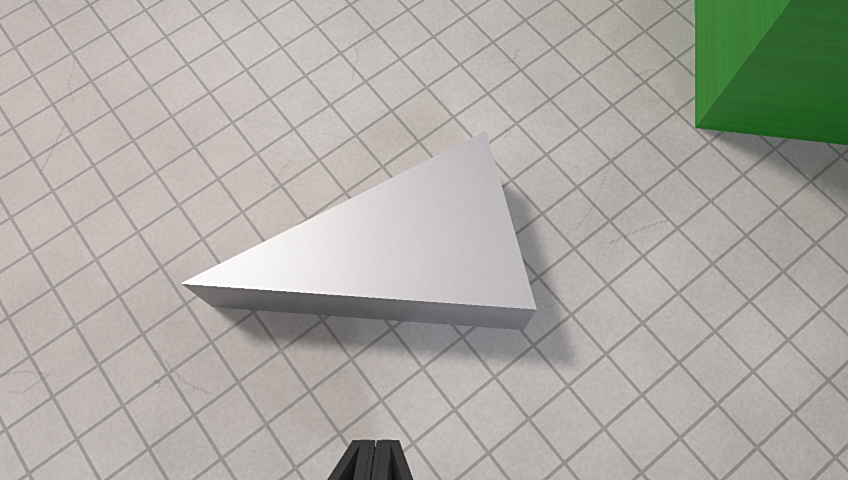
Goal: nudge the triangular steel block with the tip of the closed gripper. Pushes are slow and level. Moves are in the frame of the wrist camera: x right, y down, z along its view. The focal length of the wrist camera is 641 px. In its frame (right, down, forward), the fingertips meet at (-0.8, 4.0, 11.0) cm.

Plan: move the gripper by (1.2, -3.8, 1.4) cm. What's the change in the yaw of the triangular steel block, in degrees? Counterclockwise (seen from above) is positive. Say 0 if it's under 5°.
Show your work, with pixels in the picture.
The push goes from (377, 473) to (446, 253).
In the picture, it goes mostly up.
The center of mass is at (404, 252). Projected to the push's height, it's at (403, 245).
The push's line passes right of the center of mass.
Pushing up, right of the center of mass, turns it counterclockwise.
Answer: 23

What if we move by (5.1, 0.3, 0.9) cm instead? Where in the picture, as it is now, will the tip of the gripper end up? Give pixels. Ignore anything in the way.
(656, 472)
